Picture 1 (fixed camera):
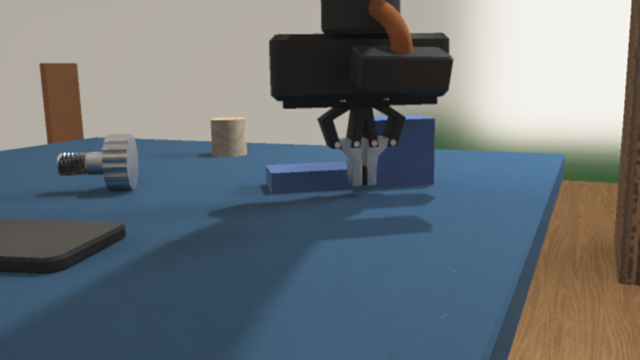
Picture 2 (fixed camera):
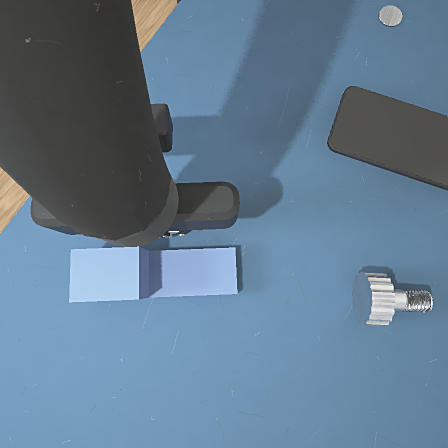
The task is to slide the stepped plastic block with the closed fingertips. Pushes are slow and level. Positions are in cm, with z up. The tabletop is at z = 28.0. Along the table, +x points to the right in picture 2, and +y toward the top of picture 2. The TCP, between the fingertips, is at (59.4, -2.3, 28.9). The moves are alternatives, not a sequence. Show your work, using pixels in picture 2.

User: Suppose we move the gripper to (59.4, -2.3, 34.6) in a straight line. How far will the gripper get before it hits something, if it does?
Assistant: Path of the gripper's tip: (163, 228) to (151, 218)
Height above the table: 0.9 cm to 6.6 cm
Nothing is in the way.
Answer: All the way

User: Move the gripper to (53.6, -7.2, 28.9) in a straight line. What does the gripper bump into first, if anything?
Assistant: Path of the gripper's tip: (163, 228) to (102, 279)
Height above the table: 0.9 cm to 0.9 cm
After 1.6 cm, a finger hits the stepped plastic block at (116, 249).
Answer: The stepped plastic block
